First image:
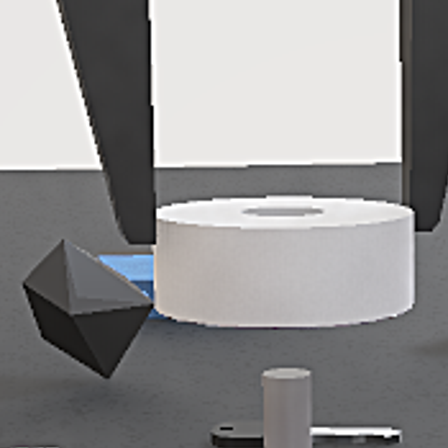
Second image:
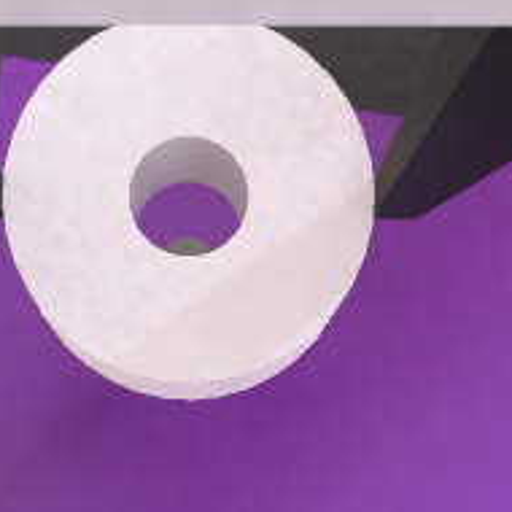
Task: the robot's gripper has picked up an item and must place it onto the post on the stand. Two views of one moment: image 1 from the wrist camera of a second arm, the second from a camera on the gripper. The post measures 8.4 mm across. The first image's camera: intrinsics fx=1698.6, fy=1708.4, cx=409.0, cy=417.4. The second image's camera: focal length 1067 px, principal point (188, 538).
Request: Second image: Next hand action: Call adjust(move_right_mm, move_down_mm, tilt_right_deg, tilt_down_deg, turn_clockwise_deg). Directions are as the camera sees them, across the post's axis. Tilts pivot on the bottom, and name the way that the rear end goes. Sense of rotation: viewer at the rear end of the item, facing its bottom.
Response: adjust(-0.1, 1.2, 0, 0, 0)
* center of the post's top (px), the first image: (286, 373)
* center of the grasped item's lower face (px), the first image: (284, 305)
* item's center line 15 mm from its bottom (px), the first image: (283, 218)
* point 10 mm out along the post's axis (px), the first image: (285, 316)
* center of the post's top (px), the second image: (187, 265)
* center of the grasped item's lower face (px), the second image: (188, 235)
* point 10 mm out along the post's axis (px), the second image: (187, 247)
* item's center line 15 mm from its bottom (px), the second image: (188, 199)
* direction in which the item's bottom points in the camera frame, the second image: [0.00, 0.00, 1.00]
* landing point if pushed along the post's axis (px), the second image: (188, 257)
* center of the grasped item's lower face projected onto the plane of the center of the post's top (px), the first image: (285, 371)
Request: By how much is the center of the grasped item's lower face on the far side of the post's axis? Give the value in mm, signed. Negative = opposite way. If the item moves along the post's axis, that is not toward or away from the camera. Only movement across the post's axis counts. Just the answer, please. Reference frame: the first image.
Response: 1
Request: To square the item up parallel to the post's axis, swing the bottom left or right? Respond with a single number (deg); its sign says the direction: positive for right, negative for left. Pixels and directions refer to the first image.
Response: 0
